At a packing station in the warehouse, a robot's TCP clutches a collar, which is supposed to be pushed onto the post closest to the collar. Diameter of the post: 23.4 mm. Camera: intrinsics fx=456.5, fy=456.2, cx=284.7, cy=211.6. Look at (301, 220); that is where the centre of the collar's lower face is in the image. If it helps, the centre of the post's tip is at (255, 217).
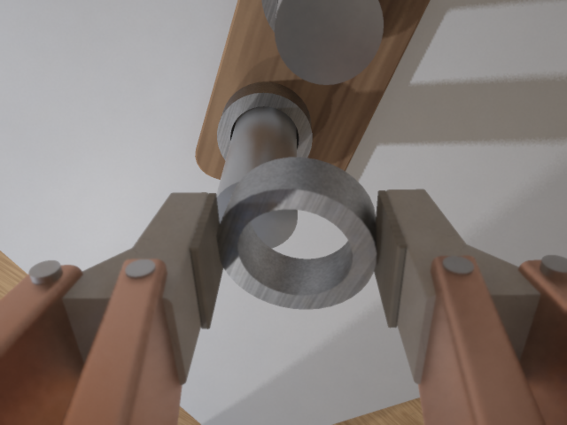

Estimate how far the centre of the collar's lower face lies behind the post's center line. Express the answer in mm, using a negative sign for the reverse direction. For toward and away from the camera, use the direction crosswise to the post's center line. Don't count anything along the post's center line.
-8.9
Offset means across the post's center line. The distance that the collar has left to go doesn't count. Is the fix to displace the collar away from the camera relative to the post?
Yes
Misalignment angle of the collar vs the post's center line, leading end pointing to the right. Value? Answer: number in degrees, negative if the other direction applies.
7.5
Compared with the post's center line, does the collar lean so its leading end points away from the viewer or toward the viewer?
toward
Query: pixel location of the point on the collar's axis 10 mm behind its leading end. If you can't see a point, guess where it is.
(295, 247)
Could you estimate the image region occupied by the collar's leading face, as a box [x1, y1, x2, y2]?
[230, 156, 375, 272]
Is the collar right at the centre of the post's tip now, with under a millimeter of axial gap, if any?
no
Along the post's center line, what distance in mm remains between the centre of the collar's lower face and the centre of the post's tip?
13.4 mm
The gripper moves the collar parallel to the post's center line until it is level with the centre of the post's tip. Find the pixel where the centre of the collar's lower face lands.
(300, 191)
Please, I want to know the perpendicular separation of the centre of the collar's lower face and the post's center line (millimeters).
14.9 mm
